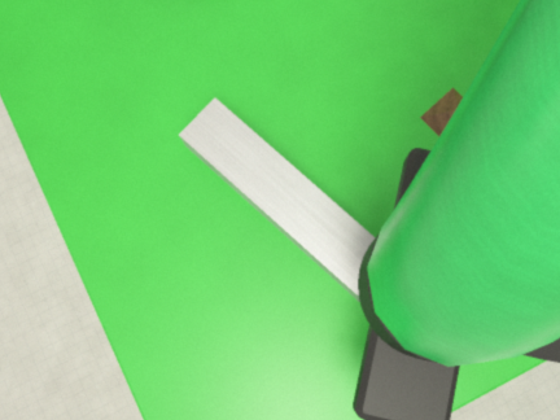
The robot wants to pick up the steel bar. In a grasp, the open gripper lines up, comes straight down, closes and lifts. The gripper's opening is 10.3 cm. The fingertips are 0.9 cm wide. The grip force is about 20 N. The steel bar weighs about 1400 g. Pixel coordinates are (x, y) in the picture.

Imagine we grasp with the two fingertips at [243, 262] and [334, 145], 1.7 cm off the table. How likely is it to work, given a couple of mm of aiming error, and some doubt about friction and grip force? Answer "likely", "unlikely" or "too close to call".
too close to call
